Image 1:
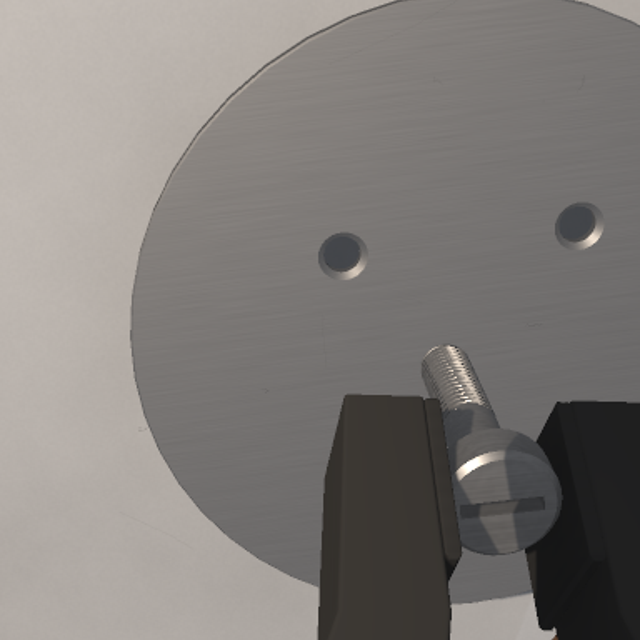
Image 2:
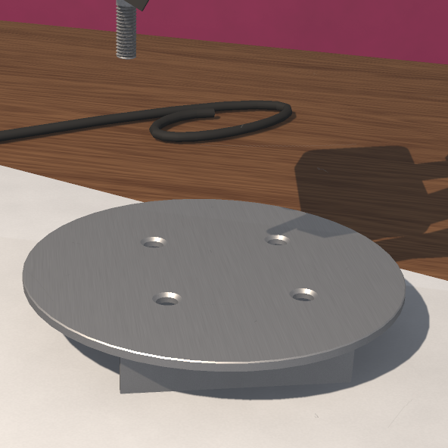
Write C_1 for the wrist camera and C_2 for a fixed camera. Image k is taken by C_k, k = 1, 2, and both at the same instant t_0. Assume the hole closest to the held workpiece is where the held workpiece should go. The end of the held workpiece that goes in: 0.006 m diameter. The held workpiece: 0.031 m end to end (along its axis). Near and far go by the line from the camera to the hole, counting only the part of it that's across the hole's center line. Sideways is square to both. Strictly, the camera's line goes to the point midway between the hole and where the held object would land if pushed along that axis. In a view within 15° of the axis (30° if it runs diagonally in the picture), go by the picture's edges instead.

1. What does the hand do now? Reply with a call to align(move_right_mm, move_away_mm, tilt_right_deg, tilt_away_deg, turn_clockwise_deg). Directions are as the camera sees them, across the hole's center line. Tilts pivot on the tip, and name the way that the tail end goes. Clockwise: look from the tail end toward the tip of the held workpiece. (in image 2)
align(13.5, -2.3, 0, 2, 0)
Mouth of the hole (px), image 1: (343, 256)
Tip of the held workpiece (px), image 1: (444, 365)
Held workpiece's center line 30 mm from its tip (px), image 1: (500, 501)
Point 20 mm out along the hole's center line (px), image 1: (357, 294)
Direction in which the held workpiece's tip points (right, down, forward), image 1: [-0.03, -0.40, 0.92]
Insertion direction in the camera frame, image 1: [-0.07, -0.40, 0.91]
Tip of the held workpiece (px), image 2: (126, 56)
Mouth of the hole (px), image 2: (167, 298)
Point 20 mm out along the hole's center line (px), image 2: (168, 242)
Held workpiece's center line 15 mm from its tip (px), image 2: (126, 5)
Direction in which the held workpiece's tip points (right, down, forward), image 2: [-0.08, 0.88, 0.47]
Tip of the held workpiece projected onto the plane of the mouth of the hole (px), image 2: (125, 295)
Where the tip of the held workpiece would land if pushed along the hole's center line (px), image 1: (356, 187)
